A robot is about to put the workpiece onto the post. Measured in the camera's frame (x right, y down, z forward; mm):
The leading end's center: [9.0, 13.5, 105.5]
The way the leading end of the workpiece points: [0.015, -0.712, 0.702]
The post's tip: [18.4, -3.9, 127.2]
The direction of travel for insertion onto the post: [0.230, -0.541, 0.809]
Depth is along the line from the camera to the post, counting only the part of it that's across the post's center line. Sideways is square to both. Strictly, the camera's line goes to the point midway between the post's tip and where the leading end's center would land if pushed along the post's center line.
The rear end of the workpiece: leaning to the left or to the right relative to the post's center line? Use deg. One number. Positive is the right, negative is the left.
+13
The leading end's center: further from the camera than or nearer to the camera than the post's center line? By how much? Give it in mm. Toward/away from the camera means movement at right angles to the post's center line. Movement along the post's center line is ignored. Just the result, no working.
further, 3 mm
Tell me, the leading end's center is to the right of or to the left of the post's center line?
left
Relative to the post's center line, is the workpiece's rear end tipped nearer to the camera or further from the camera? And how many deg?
further, 10°
